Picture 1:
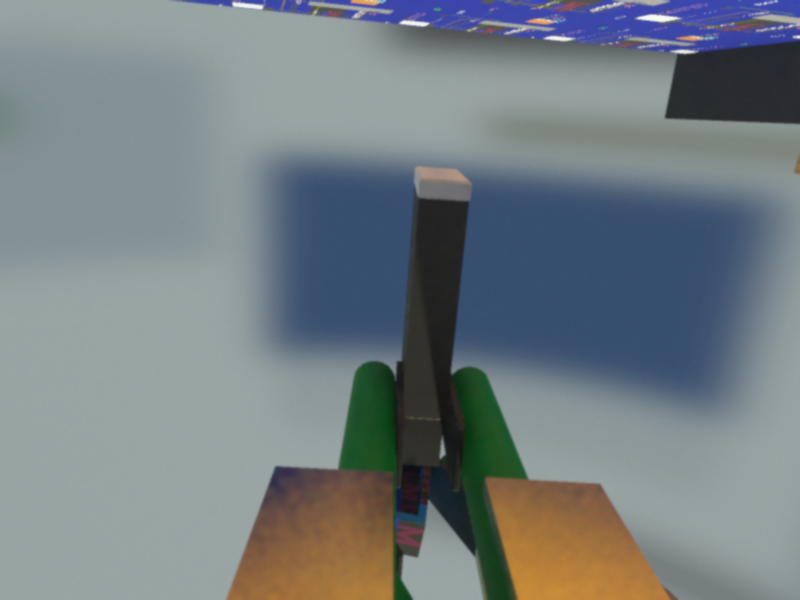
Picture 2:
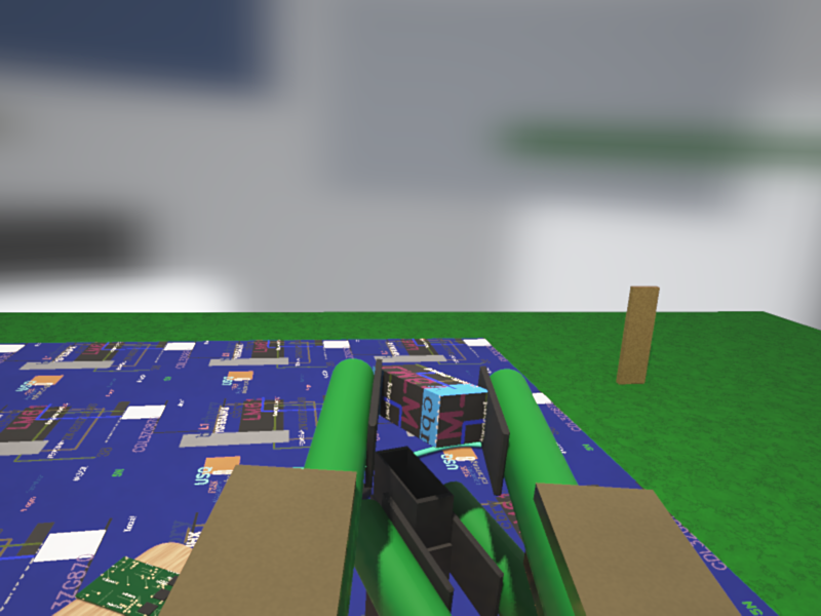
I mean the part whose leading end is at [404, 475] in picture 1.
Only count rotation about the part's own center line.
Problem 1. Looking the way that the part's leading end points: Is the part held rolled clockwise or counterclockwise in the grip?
Counterclockwise
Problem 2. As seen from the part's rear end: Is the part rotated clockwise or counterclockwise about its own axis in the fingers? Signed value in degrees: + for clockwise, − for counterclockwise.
-31
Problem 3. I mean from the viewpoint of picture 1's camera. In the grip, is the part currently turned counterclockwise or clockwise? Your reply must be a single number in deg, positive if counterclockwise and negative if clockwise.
-31
